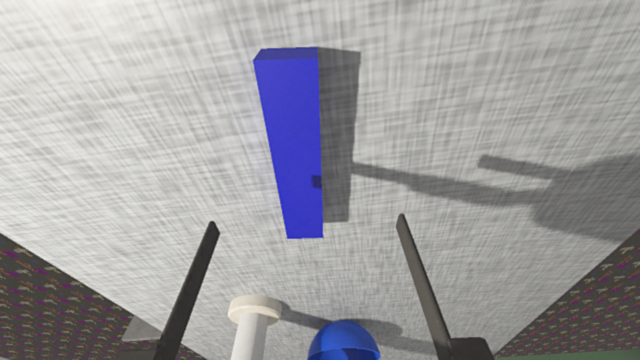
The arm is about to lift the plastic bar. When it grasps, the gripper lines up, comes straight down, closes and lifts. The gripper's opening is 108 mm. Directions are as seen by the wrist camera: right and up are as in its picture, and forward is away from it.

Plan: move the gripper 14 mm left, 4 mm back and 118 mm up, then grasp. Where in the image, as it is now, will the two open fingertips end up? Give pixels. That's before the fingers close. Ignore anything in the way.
(192, 28) and (375, 19)

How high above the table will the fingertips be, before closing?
15 mm

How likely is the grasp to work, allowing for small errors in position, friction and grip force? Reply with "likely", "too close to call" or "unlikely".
unlikely
